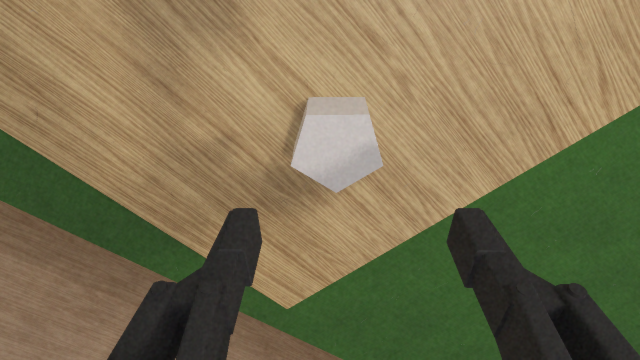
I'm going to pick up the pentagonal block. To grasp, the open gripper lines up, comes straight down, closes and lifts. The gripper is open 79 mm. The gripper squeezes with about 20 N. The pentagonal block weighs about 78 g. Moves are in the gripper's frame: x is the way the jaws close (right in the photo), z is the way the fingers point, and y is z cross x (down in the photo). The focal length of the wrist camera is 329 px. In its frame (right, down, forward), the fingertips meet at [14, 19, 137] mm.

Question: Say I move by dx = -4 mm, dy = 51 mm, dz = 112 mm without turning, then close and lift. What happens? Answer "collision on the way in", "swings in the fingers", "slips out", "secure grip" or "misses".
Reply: slips out

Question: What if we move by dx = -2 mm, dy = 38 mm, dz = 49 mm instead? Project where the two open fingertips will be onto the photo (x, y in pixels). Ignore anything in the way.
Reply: [279, 218] and [410, 218]

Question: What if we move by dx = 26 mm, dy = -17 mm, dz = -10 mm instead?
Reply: [321, 209] and [541, 209]
